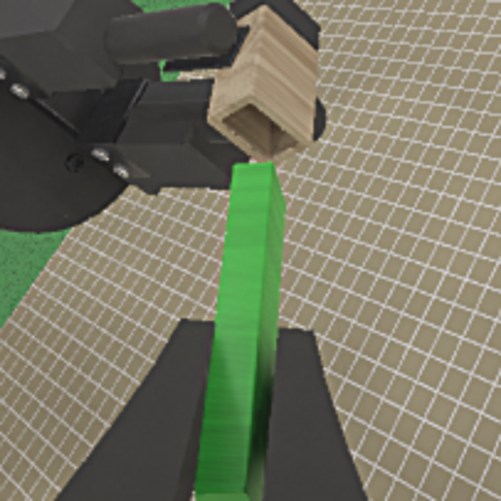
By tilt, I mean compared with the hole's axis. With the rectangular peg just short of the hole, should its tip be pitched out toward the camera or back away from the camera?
Back away from the camera
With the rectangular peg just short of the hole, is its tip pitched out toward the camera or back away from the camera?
Out toward the camera
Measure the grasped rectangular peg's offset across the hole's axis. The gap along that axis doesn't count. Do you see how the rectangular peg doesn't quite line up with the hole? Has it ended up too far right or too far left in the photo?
It's ended up too far right.
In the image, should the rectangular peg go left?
Yes
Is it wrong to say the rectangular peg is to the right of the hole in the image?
No
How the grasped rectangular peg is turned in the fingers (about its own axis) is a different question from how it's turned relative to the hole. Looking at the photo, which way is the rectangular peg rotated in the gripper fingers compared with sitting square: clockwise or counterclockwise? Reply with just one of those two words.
counterclockwise
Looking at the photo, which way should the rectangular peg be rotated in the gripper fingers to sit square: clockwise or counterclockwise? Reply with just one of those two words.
clockwise
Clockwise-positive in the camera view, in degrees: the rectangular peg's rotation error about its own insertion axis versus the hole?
31°
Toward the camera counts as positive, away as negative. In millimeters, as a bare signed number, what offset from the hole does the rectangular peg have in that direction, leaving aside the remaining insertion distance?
-1.3
